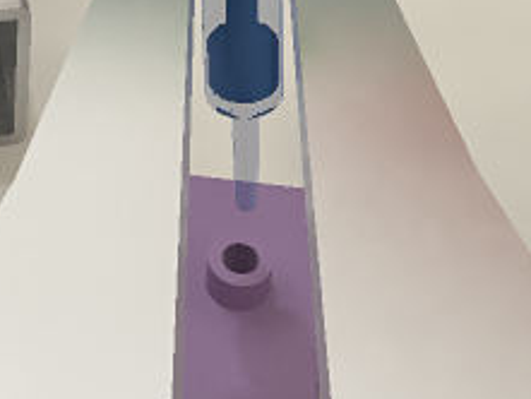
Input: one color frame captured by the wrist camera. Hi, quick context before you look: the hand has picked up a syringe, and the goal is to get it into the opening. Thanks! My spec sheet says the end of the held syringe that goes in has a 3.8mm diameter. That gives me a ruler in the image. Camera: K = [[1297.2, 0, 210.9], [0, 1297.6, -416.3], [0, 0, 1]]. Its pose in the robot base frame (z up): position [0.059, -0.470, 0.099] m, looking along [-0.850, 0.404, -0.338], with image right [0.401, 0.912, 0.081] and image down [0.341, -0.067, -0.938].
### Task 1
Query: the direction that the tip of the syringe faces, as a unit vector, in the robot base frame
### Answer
[0.07, 0.09, -0.99]

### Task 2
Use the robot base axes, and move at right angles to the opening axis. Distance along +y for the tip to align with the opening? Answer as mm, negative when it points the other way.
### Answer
-1

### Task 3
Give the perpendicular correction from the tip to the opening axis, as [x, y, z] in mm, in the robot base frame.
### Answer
[1.0, -0.6, 0.0]

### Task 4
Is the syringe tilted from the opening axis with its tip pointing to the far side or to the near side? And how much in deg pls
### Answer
Near side, 1°

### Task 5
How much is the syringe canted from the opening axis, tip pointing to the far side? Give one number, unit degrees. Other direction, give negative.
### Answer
-1

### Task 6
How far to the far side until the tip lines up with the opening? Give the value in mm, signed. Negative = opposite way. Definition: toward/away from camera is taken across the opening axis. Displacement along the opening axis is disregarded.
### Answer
-1

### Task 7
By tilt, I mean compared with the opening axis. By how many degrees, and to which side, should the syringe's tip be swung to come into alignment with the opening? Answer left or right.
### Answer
6 degrees, left

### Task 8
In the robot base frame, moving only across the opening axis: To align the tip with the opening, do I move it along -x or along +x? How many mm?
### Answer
+x, 1 mm

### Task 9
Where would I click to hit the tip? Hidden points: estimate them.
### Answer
x=246, y=203

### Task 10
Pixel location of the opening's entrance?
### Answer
x=240, y=258

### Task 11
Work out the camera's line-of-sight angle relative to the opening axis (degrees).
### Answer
43°

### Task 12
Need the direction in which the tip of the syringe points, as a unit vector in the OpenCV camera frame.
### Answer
[0.03, 0.95, 0.32]

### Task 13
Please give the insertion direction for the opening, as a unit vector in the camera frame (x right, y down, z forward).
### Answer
[-0.08, 0.94, 0.34]

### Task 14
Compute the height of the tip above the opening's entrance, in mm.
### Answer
9 mm

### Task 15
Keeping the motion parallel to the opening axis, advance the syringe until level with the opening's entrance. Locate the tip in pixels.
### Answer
x=241, y=252

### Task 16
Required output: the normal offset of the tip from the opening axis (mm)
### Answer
1 mm

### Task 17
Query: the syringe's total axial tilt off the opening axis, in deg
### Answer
6°
